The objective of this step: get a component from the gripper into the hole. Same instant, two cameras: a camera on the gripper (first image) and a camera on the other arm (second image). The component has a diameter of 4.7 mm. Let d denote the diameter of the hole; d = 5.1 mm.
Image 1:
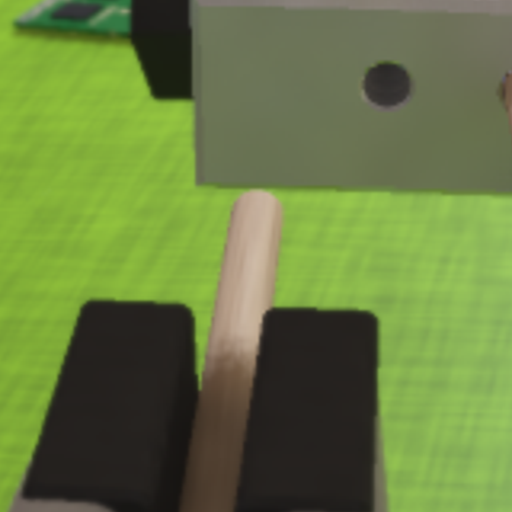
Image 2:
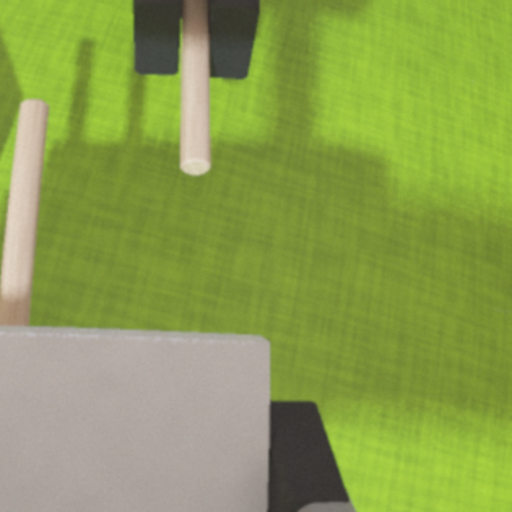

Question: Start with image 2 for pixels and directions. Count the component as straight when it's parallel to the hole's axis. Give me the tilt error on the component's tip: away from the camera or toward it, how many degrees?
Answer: Toward the camera, 4.1°
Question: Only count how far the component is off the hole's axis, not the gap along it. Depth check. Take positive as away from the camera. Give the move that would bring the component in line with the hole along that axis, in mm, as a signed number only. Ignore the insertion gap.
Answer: -0.9
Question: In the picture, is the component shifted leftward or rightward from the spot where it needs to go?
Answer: It's shifted rightward.
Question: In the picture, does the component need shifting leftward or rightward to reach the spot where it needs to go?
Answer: It needs shifting leftward.
